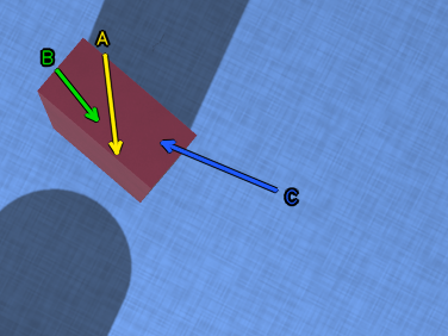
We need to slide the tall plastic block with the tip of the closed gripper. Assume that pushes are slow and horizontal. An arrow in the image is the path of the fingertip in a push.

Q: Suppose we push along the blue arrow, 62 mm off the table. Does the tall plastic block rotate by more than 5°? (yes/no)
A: no
